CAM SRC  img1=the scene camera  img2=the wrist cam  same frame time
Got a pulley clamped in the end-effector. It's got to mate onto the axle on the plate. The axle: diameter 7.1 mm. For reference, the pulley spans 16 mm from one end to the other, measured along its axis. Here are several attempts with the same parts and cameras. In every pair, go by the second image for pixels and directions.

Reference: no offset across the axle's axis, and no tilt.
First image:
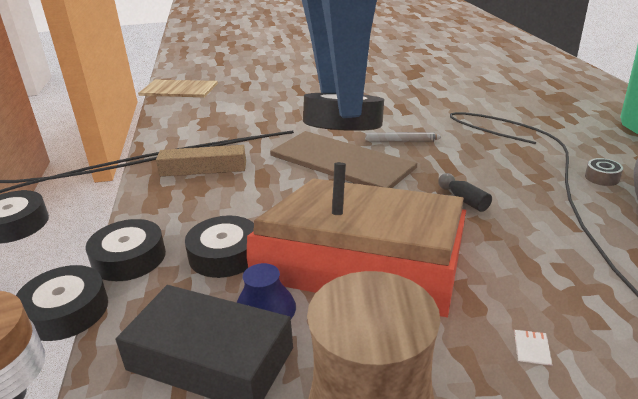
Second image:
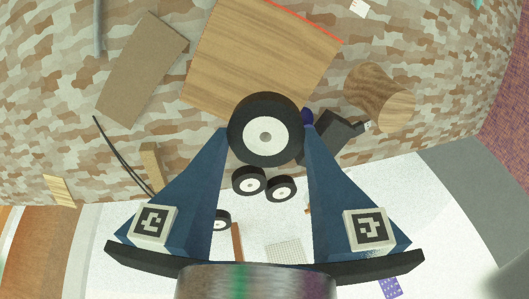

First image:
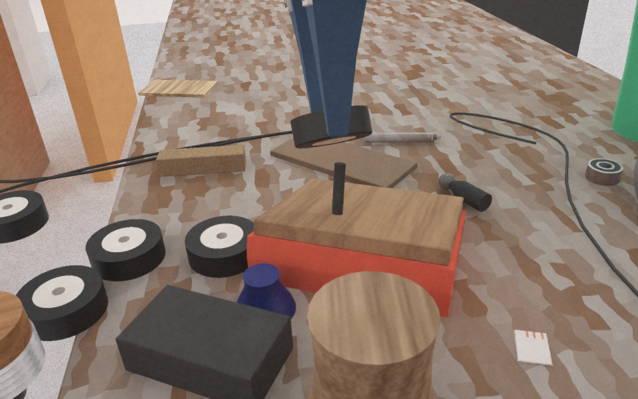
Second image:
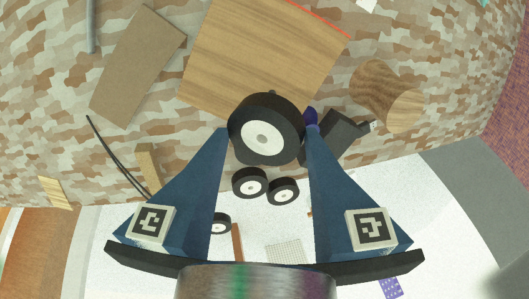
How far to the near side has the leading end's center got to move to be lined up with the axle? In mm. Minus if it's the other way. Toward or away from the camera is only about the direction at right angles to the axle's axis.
5
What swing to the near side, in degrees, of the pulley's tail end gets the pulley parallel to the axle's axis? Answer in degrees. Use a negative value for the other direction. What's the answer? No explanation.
12
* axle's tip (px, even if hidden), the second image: (271, 108)
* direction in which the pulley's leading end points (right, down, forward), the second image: [0.32, -0.65, 0.69]

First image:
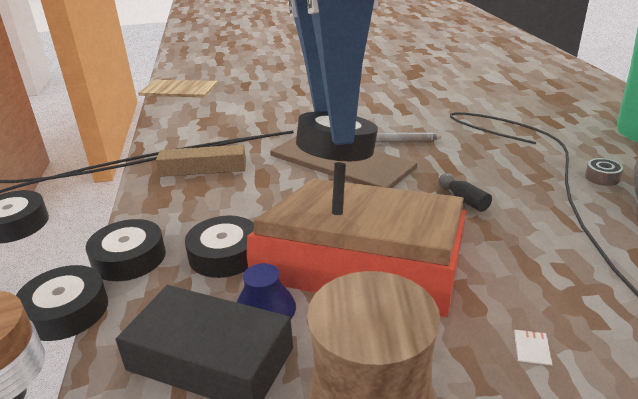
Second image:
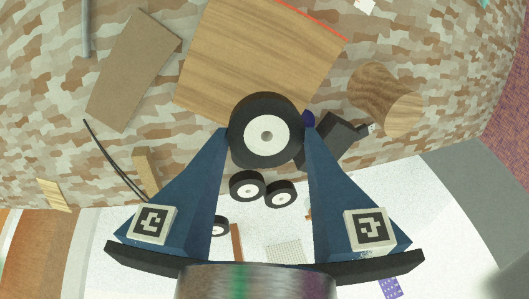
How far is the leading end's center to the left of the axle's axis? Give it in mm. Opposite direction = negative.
0
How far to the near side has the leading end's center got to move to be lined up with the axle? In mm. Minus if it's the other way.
4
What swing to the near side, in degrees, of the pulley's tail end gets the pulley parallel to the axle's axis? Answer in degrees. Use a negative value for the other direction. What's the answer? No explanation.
-4
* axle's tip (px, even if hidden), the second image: (266, 114)
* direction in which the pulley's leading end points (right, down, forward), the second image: [-0.11, -0.48, 0.87]

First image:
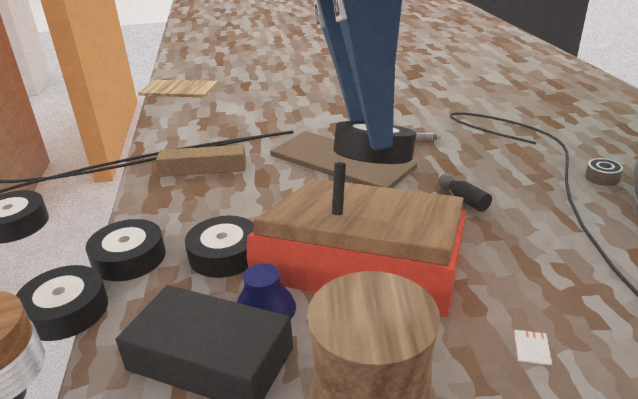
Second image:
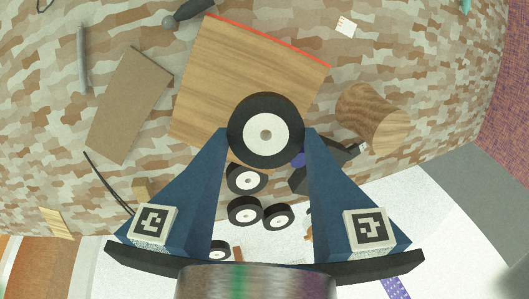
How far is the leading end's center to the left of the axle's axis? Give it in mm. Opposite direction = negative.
-6
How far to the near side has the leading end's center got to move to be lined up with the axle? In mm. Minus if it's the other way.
-19
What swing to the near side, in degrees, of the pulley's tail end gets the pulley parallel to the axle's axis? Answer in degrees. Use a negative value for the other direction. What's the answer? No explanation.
-3
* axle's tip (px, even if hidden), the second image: (255, 145)
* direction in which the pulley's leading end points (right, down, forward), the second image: [-0.02, -0.41, 0.91]
